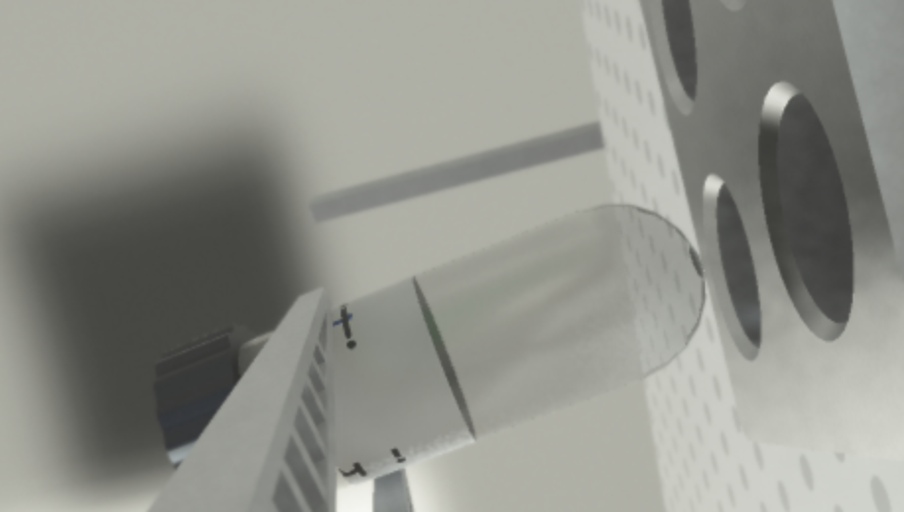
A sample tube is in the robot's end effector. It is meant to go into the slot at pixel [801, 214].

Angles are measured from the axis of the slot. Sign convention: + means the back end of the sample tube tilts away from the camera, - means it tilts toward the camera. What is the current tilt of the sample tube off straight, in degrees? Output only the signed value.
-2

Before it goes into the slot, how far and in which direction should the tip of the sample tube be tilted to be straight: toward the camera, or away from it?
2° toward the camera

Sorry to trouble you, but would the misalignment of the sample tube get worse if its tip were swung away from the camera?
Yes

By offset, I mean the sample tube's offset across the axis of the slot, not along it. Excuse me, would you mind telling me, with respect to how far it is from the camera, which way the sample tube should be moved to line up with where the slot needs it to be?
Nearer the camera

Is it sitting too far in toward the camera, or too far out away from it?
Too far out away from it

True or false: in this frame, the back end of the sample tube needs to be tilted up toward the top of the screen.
True

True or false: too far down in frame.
True
